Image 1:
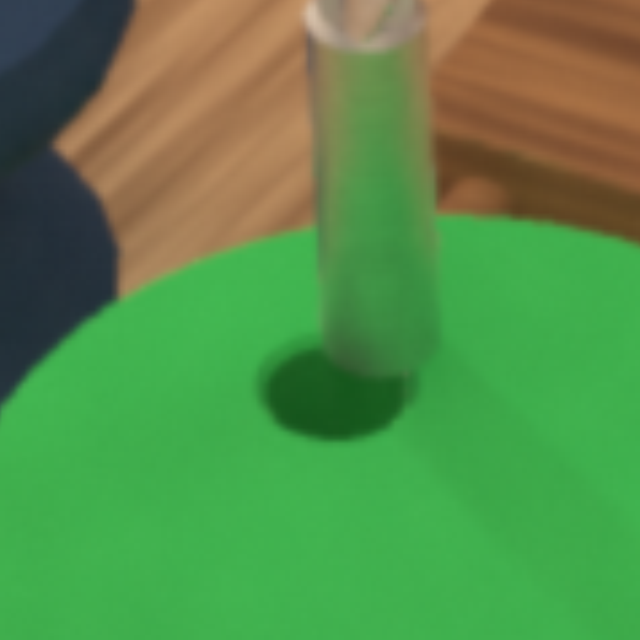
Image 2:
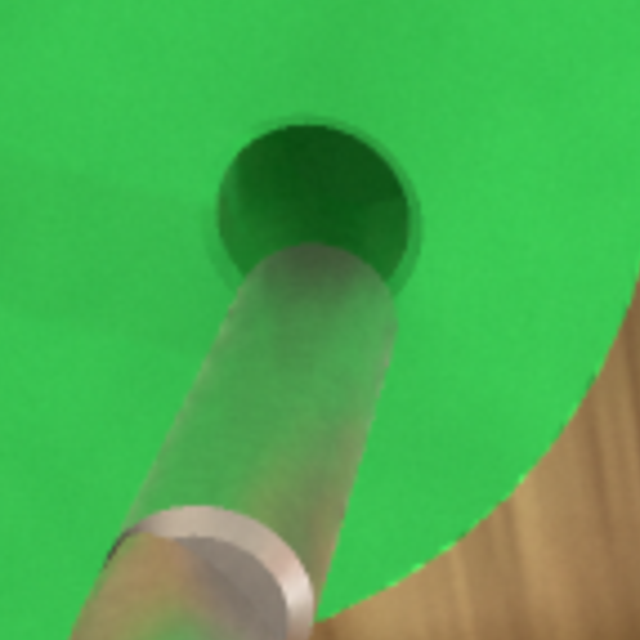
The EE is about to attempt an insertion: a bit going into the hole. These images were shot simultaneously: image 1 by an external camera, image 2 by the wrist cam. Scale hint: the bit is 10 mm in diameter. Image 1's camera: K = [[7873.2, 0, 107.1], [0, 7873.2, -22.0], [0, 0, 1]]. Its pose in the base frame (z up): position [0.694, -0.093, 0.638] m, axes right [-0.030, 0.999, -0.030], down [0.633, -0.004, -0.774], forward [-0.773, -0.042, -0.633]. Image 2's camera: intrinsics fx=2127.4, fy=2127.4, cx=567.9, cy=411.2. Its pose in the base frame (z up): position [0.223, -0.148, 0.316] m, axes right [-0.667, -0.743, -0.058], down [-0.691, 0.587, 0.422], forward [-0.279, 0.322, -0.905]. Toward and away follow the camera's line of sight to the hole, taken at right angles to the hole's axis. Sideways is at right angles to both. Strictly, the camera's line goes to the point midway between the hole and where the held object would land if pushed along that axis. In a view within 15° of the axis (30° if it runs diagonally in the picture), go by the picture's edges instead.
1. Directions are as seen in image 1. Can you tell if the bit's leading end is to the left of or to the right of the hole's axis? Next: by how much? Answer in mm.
Right, 3.8 mm
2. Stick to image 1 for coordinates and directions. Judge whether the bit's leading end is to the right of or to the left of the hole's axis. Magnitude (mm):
Right, 3.8 mm
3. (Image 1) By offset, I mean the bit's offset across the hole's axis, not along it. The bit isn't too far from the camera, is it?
Yes, it is.
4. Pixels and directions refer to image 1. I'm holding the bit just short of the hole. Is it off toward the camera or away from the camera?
It's off away from the camera.
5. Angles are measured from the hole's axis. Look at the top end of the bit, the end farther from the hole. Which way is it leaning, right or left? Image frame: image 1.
Left
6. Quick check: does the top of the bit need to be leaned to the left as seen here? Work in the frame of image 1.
No.
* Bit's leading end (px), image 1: (381, 345)
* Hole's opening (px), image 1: (336, 384)
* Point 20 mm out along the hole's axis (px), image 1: (333, 204)
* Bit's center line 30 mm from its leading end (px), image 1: (369, 71)
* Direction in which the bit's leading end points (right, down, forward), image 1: [0.06, 0.78, 0.63]
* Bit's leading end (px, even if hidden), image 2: (318, 315)
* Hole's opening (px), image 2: (310, 223)
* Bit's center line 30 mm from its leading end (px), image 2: (230, 540)
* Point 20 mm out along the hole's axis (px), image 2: (246, 354)
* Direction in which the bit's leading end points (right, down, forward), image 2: [0.04, -0.41, 0.91]
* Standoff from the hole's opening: 0.3 mm
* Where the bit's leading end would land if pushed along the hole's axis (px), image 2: (319, 313)
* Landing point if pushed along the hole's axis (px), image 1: (381, 348)
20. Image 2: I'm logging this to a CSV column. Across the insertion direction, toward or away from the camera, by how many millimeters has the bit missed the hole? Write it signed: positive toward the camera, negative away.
-5.2
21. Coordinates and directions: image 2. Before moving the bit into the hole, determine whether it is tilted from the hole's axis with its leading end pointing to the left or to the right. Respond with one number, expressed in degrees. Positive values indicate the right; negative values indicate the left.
-1
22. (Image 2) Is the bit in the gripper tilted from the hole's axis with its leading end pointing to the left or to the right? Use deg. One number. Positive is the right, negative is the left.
-1
